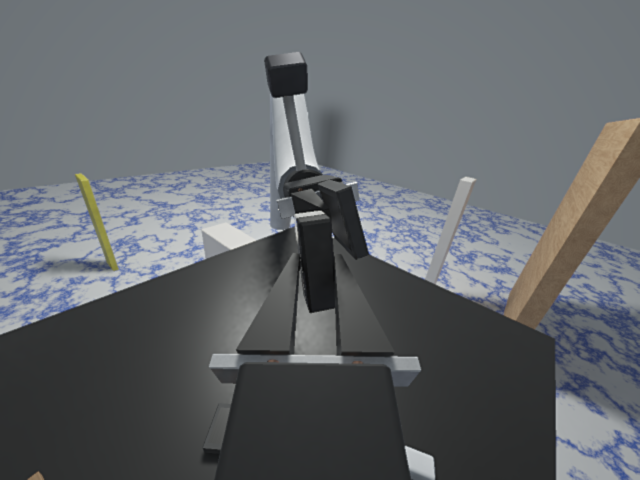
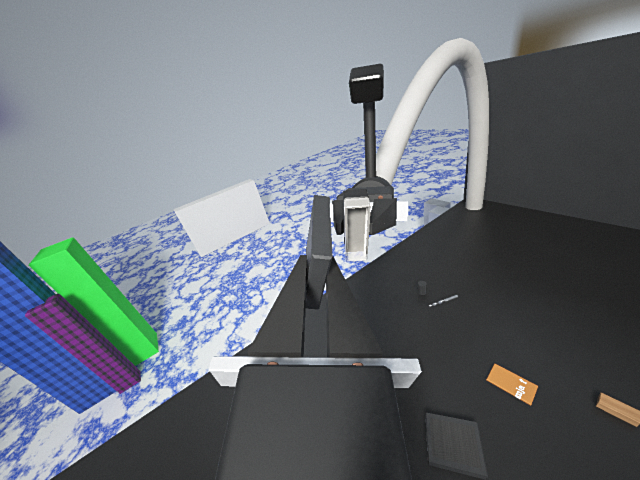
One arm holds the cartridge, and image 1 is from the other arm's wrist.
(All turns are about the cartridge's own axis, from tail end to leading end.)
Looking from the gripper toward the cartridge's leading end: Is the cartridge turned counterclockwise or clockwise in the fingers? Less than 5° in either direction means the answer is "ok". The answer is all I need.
clockwise
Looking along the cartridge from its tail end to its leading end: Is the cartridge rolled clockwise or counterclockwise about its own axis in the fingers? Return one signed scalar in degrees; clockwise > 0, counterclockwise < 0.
7
